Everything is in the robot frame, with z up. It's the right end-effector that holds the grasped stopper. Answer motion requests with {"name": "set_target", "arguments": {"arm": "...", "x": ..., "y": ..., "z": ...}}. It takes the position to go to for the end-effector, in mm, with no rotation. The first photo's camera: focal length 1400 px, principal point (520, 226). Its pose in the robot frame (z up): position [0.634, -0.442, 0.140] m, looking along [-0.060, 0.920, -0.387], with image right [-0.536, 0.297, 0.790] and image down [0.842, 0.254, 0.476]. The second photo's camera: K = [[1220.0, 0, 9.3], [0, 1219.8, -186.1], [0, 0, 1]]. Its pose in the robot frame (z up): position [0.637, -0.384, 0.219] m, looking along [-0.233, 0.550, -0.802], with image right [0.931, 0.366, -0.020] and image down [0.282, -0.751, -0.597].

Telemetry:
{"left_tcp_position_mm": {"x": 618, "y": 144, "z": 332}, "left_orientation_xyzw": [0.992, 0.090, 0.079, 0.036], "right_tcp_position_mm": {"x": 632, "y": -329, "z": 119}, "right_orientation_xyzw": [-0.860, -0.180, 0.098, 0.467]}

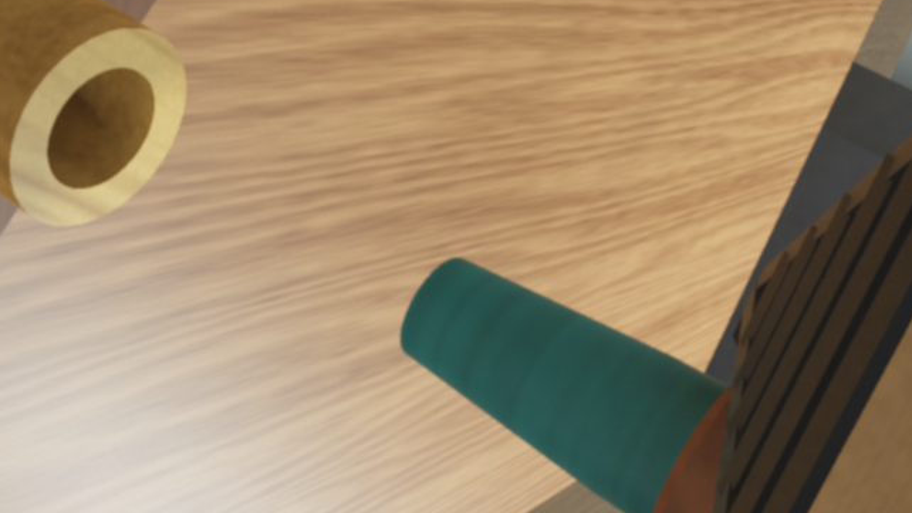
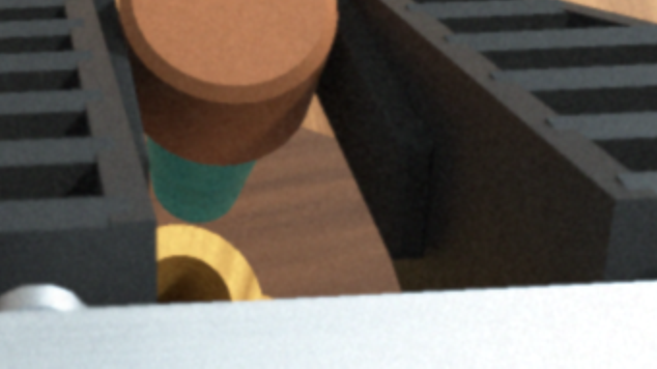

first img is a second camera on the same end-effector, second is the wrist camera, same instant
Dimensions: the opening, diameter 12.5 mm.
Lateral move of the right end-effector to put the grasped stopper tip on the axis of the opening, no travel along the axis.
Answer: {"name": "set_target", "arguments": {"arm": "right", "x": 635, "y": -331, "z": 119}}
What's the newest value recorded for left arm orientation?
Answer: [0.992, 0.090, 0.079, 0.036]
